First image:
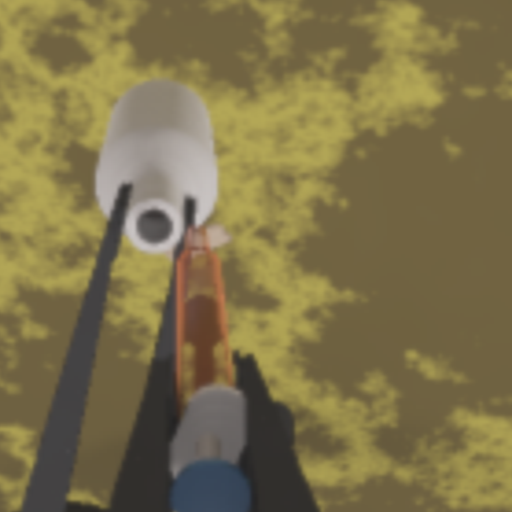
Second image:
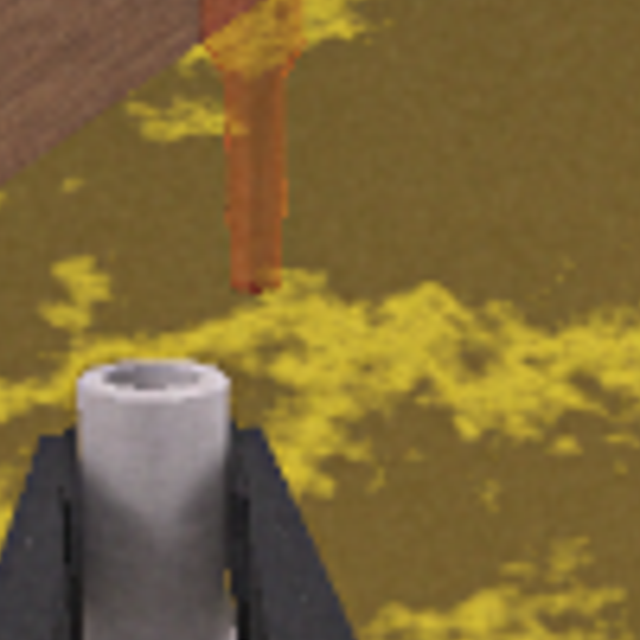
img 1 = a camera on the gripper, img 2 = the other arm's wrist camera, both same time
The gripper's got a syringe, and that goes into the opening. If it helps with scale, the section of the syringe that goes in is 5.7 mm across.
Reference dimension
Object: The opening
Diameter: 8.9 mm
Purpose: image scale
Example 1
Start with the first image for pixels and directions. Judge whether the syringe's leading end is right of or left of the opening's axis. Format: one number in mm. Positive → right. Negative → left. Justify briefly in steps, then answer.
Tip at [196, 233], opening at [154, 226]
Gap along the axis ≈ 7.4 mm
Pushed straight in, it lands at [196, 223]
Its miss has a component of 41.9 px right
Scale that way ≈ 4.27 px/mm
Offset = 41.9 / 4.27 = 9.8 mm
Final answer: 9.8

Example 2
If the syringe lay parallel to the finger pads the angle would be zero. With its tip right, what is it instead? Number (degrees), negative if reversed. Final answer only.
0
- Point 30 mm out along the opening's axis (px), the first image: [151, 271]
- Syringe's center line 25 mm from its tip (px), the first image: [199, 271]
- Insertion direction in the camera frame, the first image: [0.05, -0.44, 0.90]
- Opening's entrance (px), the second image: [152, 377]
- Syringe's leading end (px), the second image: [256, 288]
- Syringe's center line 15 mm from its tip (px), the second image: [254, 121]
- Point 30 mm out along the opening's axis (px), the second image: [146, 39]
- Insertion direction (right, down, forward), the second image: [0.03, 0.97, 0.24]
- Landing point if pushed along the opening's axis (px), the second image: [256, 367]
